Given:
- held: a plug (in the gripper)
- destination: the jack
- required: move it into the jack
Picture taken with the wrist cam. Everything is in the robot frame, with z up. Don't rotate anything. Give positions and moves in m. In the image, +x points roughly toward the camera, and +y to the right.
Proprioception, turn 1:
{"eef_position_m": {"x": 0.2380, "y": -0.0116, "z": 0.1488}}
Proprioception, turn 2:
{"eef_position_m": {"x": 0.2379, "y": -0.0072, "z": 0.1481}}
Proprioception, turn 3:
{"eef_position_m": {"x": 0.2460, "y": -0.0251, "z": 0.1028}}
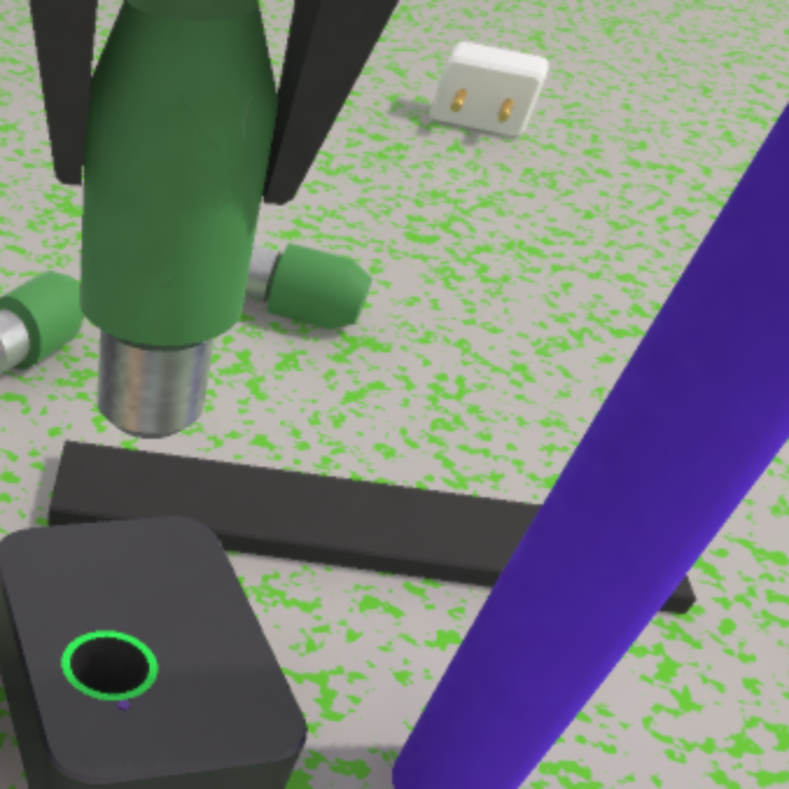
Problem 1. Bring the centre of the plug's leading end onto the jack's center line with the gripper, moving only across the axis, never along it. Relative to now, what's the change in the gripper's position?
{"x": -0.0068, "y": 0.0005, "z": 0.0000}

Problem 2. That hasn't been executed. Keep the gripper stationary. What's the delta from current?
{"x": 0.0000, "y": 0.0000, "z": 0.0000}
